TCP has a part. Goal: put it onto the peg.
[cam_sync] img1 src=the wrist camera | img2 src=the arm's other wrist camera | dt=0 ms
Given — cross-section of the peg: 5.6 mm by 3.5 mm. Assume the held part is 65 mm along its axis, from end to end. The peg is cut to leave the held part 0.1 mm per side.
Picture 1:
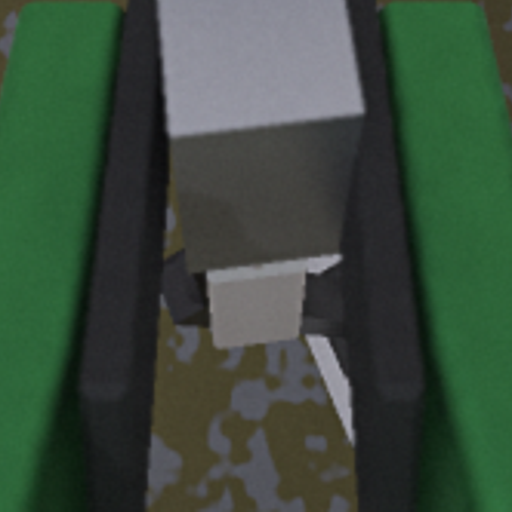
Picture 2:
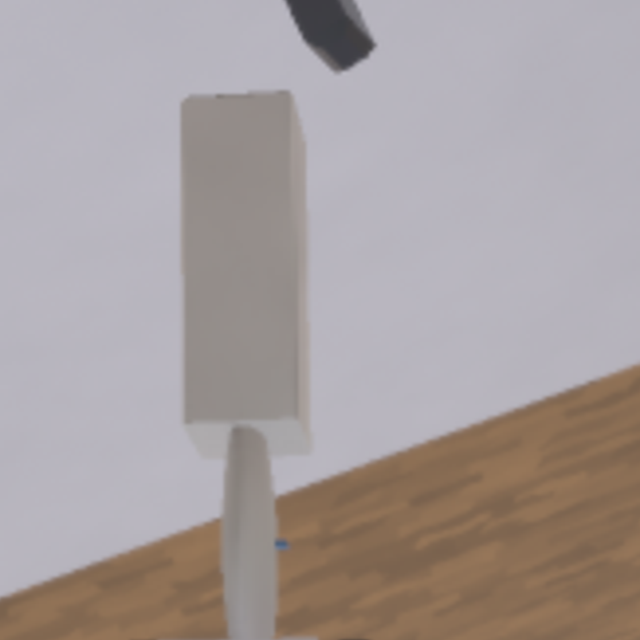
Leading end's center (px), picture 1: [250, 285]
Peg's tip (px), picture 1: [174, 285]
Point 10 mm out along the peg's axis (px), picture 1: [129, 279]
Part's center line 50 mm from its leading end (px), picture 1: [249, 82]
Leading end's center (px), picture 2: [244, 120]
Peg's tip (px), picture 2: [345, 54]
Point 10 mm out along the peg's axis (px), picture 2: [401, 168]
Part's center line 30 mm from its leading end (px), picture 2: [249, 545]
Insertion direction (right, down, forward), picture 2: [-0.36, -0.87, 0.35]
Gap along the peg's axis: 3 mm
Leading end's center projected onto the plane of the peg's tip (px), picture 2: [231, 90]
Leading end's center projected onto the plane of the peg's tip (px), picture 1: [260, 286]
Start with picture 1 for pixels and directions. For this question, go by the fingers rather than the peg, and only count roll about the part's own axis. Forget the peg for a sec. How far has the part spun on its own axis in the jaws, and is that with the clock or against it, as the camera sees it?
7 degrees against the clock
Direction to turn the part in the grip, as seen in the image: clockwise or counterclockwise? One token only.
clockwise
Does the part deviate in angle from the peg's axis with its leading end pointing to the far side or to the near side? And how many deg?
Far side, 19°
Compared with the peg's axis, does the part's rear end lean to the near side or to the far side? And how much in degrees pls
Near side, 19°
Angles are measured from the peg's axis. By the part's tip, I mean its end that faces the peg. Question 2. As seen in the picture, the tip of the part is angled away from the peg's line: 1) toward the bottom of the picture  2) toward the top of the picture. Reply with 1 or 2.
1
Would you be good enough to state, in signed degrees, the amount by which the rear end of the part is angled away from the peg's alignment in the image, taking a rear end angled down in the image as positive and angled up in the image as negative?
-13°
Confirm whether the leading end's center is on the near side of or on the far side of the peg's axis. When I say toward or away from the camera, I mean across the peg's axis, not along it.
Near side
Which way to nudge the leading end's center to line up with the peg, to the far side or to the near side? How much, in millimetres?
Far side, 9 mm
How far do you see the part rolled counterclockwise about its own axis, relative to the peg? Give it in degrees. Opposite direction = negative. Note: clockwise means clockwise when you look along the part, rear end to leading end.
-17
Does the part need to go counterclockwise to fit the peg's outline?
Yes
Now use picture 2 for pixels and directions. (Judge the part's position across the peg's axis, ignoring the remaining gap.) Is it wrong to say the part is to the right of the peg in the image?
Yes
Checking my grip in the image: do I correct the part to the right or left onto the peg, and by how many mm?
Right, 8 mm
